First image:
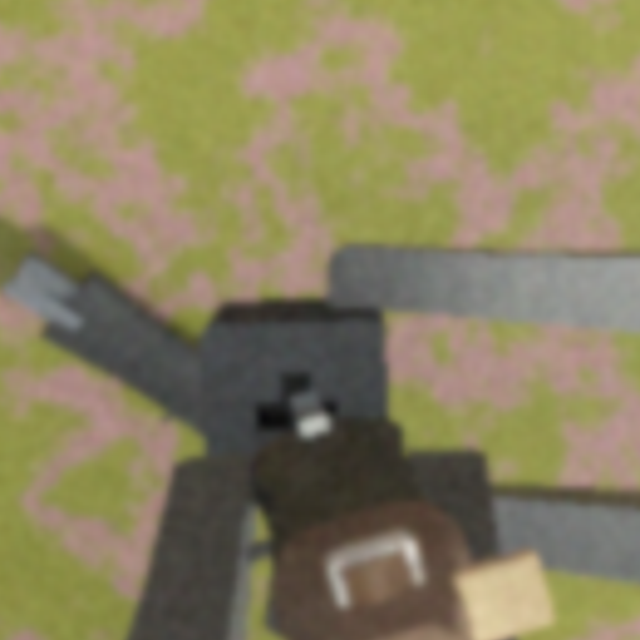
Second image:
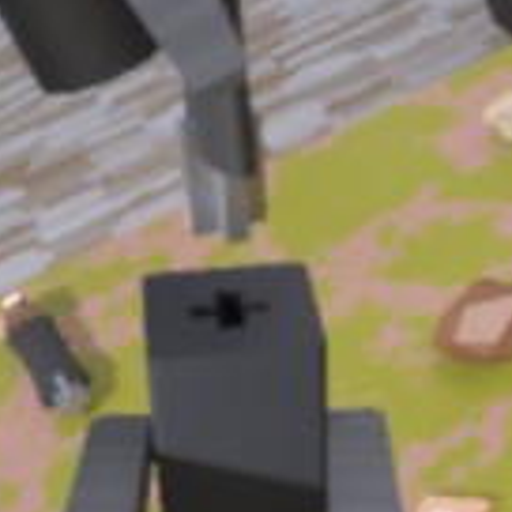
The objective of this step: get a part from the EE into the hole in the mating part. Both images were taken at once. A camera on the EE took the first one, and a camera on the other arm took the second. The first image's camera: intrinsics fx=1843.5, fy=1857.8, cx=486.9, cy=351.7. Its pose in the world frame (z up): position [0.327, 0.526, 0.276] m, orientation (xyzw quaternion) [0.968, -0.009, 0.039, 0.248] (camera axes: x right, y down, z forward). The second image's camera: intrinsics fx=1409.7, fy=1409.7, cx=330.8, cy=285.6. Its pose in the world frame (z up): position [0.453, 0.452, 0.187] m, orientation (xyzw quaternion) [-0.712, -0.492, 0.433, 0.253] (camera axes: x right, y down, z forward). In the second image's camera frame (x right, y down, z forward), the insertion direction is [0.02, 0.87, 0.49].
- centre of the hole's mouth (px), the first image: (296, 415)
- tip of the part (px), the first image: (313, 433)
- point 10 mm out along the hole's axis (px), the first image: (293, 432)
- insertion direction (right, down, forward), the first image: [-0.07, -0.13, 0.99]
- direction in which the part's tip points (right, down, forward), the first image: [-0.17, -0.15, 0.97]
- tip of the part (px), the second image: (227, 223)
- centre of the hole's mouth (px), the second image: (230, 307)
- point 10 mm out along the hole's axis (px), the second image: (225, 225)
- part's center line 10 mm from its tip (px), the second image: (220, 138)
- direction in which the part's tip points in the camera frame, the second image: [0.03, 0.82, 0.57]
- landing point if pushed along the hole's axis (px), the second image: (232, 316)
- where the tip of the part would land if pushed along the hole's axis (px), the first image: (315, 413)
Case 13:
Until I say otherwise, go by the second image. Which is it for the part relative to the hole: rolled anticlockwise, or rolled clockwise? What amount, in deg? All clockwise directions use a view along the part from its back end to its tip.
anticlockwise, 14 degrees
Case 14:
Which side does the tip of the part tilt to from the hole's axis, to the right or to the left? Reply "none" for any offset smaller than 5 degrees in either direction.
none
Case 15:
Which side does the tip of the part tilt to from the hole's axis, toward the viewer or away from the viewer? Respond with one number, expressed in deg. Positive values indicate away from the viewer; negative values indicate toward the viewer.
5
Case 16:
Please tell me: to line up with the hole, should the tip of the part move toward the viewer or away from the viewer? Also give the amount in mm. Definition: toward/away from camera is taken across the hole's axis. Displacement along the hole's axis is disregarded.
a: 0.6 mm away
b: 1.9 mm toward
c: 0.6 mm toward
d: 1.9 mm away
d
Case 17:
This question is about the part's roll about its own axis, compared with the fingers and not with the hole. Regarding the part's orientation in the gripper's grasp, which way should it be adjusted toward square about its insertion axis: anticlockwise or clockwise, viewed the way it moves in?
Clockwise
